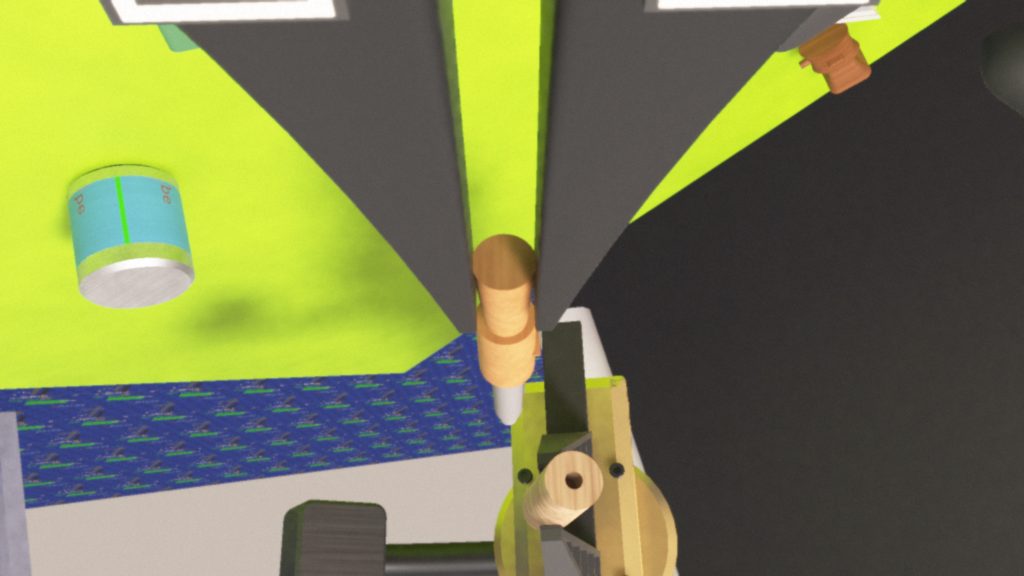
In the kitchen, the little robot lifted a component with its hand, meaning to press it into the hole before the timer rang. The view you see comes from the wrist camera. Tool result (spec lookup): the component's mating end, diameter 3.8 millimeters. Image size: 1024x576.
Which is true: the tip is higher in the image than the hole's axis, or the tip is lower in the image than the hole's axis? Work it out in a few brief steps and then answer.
Tip at [508, 417], hole at [574, 480]
Gap along the axis ≈ 2.3 mm
Pushed straight in, it lands at [507, 420]
Its miss has a component of 57.7 px toward the top of the picture
Scale that way ≈ 4.34 px/mm
Offset = 57.7 / 4.34 = 13.3 mm
=> Higher
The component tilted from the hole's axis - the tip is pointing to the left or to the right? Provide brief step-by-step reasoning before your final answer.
Tip at [508, 417]
50 mm back along its center line: [505, 323]
If it were straight, that would be at [551, 339]
The difference has a component of 44.7 px to the left
At about 5.61 px/mm, that's 44.7 / 5.61 = 8.0 mm
Its rear end leans asin(8.0 / 50) = 9° that way, so its tip points to the right
=> Right
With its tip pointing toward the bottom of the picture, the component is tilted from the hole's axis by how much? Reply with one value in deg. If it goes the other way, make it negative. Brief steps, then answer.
Tip at [508, 417]
50 mm back along its center line: [505, 323]
If it were straight, that would be at [551, 339]
The difference has a component of 15.1 px toward the top of the picture
At about 5.29 px/mm, that's 15.1 / 5.29 = 2.9 mm
Its rear end leans asin(2.9 / 50) = 3° that way, so its tip points toward the bottom of the picture
=> +3
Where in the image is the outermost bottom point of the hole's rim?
[574, 489]
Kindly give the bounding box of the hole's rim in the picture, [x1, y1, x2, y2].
[565, 471, 582, 489]
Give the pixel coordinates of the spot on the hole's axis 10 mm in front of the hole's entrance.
[584, 470]
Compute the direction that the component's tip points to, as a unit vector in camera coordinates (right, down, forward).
[0.01, 0.46, 0.89]
